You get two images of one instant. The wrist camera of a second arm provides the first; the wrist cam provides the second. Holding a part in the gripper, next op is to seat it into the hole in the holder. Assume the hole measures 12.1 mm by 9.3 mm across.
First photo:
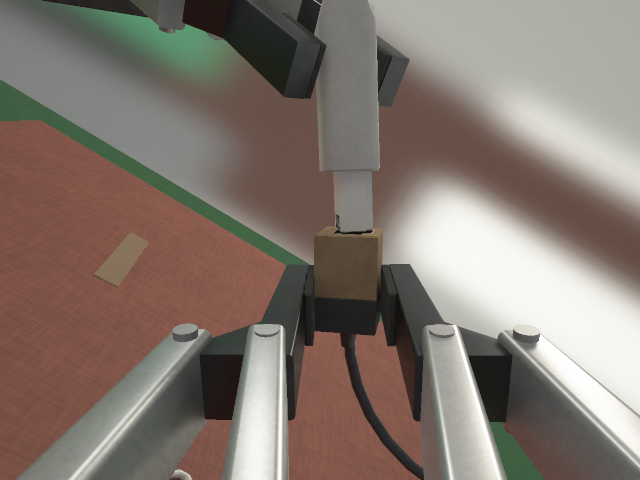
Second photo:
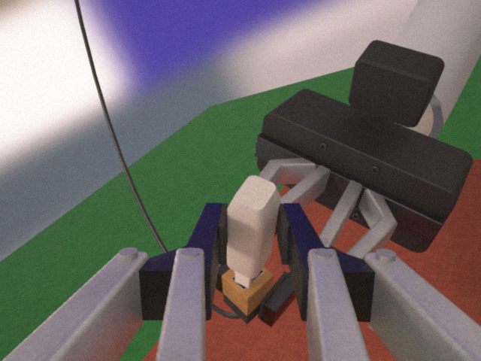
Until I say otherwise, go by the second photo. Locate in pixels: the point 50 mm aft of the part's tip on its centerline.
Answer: (254,204)
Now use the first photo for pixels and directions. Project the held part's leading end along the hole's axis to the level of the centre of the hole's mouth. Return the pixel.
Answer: (350,231)
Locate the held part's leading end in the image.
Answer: (350,229)
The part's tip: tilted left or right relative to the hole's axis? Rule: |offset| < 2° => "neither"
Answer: right
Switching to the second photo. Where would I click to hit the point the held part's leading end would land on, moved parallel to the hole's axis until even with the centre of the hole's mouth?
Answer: (247,274)
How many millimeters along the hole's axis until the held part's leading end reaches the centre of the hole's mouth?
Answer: 0.4 mm
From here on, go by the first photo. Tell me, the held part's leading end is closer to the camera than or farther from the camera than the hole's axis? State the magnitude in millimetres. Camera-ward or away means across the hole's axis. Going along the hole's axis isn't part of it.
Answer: closer, 0.1 mm
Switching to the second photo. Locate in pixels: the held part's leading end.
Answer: (247,274)
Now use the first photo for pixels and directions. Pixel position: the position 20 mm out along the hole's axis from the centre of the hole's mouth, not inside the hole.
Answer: (352,153)
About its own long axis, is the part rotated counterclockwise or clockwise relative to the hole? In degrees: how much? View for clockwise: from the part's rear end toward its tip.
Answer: counterclockwise, 16°
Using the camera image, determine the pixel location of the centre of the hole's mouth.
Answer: (350,231)
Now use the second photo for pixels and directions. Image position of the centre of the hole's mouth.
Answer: (247,274)
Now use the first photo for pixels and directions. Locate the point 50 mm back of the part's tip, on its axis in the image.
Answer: (344,29)
